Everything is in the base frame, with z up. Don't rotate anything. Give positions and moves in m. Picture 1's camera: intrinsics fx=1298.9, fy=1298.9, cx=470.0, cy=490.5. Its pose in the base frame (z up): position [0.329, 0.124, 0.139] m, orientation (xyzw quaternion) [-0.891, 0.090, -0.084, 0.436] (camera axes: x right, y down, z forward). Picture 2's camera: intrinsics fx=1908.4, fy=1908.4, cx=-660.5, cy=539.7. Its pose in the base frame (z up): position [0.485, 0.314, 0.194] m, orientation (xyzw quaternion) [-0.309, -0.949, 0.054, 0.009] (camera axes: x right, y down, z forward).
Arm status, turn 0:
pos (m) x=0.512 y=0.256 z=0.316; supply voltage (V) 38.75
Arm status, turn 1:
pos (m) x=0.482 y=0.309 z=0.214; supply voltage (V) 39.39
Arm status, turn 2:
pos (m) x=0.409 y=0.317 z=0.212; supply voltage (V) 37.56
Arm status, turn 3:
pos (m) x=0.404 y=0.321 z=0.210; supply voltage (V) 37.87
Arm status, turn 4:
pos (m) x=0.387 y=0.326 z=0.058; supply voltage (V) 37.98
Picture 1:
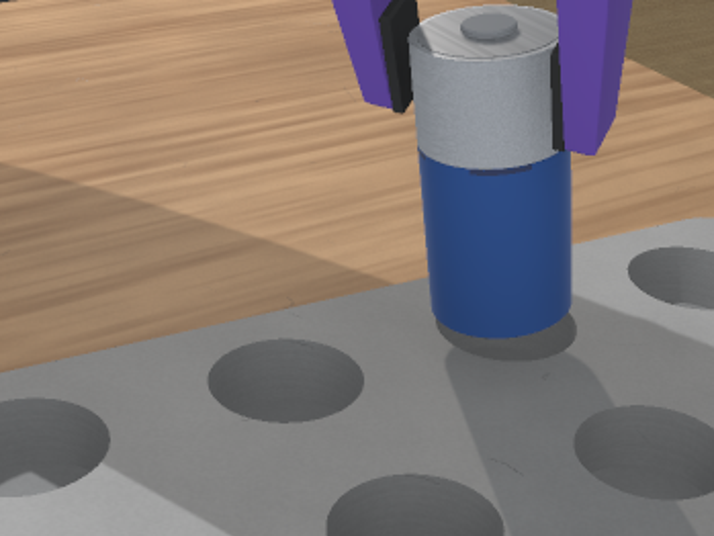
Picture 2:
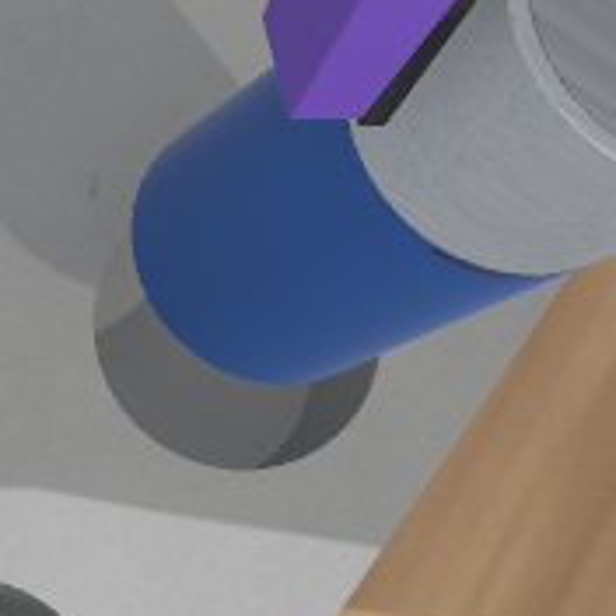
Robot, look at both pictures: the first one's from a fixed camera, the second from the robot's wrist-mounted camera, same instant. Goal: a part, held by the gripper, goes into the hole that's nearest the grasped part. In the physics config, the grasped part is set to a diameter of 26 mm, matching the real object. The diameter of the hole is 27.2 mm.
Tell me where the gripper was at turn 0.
x=0.512 y=0.256 z=0.316

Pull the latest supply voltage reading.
37.98 V

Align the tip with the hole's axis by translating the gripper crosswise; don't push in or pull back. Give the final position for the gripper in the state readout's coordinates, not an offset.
x=0.390 y=0.331 z=0.058
